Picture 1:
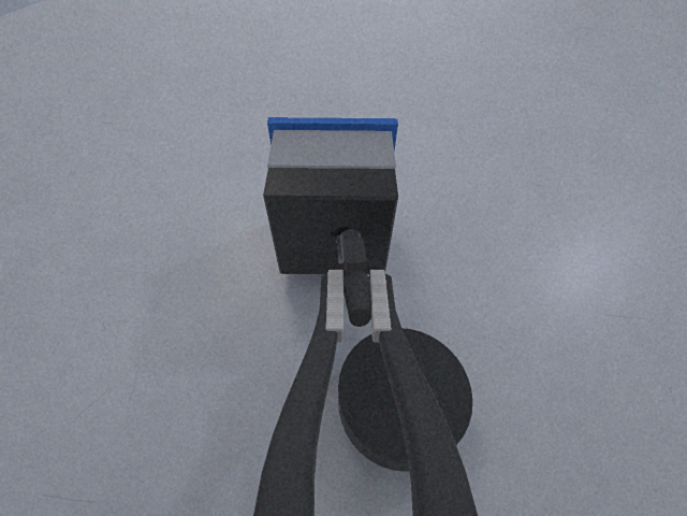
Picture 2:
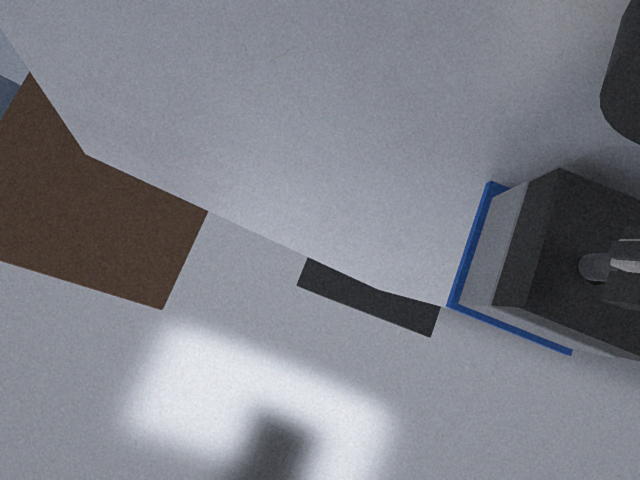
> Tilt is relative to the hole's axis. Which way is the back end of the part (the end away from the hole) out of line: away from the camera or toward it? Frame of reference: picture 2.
Toward it
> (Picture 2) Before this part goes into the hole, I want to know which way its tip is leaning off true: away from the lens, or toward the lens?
Away from the lens
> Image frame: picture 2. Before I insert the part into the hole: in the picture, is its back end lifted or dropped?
Dropped
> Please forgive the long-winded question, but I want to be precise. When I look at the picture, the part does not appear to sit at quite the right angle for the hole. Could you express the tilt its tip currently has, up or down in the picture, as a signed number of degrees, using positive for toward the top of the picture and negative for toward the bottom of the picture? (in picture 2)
+4°
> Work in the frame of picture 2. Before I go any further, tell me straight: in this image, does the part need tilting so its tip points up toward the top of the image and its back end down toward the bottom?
No
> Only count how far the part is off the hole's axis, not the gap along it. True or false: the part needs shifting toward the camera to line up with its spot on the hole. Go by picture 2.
False
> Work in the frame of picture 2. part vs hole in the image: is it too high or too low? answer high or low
high
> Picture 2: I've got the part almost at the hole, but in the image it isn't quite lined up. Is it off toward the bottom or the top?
top
